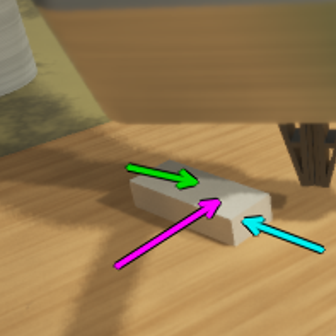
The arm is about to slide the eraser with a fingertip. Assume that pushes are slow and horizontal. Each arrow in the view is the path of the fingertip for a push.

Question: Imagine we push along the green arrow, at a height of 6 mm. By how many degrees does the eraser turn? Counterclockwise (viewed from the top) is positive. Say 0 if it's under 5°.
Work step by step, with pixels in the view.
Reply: The push goes from (129, 167) to (194, 181).
In the view, it goes mostly right.
The center of mass is at (200, 200).
The push's line passes above the center of mass.
Pushing right, above the center of mass, turns it clockwise.
Answer: -14
